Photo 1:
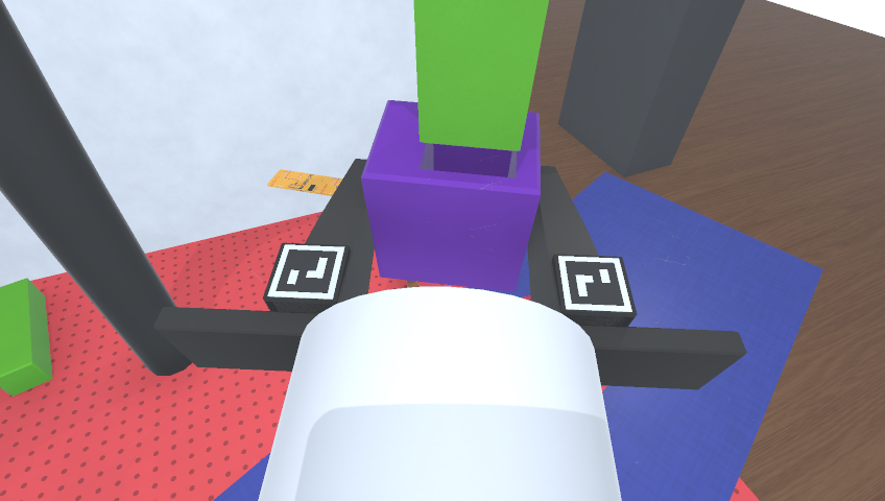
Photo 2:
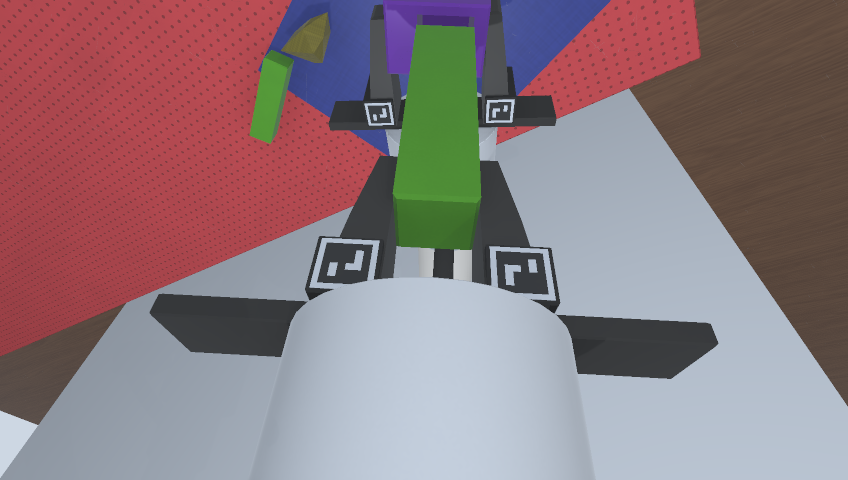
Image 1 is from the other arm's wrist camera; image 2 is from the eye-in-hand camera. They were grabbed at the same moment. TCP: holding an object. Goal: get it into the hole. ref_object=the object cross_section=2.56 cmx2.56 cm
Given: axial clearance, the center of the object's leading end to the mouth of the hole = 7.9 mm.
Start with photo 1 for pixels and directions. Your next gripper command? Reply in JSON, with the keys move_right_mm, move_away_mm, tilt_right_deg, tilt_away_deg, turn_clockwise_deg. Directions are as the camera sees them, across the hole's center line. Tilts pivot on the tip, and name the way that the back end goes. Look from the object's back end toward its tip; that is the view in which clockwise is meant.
{"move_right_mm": 0.0, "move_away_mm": 0.0, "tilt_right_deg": 0, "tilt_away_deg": 0, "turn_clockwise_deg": 0}

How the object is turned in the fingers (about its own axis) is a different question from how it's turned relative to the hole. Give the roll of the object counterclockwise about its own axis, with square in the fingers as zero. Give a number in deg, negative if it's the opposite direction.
0
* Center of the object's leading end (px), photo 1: [473, 119]
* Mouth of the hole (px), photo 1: [471, 142]
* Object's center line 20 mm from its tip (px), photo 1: [478, 48]
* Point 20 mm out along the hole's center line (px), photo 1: [476, 79]
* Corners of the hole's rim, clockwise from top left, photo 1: [433, 111], [517, 118], [515, 178], [419, 169]
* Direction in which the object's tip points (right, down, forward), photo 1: [-0.01, 0.61, 0.79]
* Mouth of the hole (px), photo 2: [444, 43]
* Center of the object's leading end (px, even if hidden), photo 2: [444, 52]
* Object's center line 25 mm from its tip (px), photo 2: [442, 82]
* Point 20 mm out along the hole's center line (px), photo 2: [443, 66]
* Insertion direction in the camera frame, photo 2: [0.05, -0.78, 0.62]
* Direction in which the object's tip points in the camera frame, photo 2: [0.05, -0.78, 0.62]
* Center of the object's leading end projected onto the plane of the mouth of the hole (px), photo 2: [444, 43]
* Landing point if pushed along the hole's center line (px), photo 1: [471, 142]
